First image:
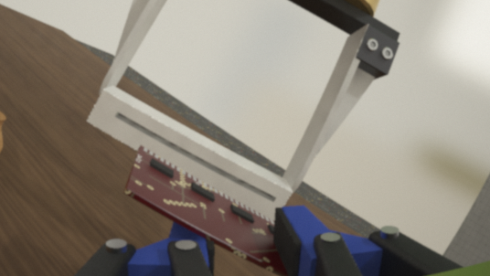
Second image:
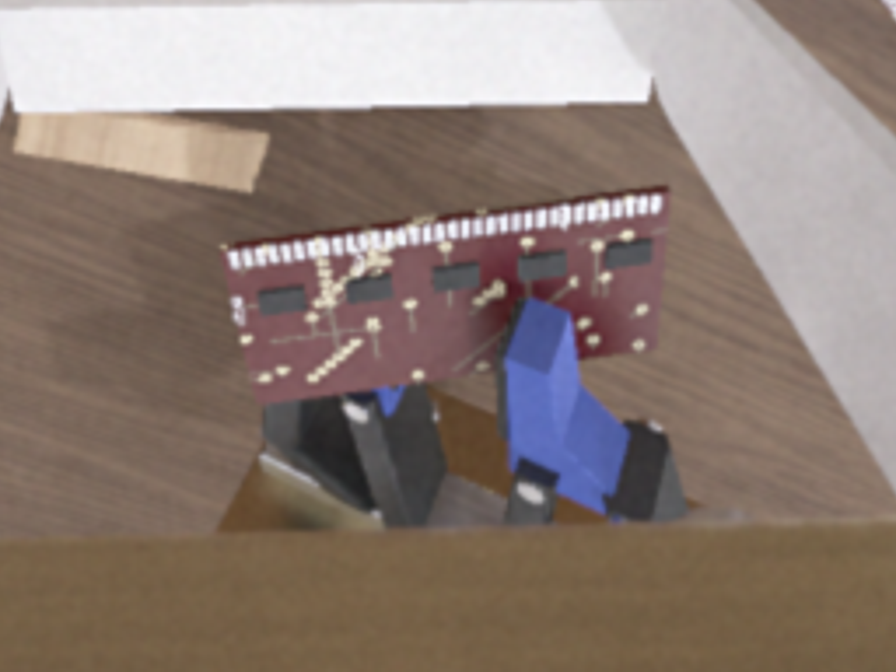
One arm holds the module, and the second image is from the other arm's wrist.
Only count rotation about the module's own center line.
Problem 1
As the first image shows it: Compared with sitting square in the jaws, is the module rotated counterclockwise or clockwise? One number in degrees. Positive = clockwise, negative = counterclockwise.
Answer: +32
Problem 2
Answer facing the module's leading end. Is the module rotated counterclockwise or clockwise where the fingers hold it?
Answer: Counterclockwise
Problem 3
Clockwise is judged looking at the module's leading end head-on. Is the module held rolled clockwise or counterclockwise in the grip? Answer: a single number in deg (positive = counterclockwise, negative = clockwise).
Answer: +32
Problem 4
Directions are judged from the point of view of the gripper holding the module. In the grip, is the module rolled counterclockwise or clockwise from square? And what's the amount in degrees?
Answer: 32° clockwise
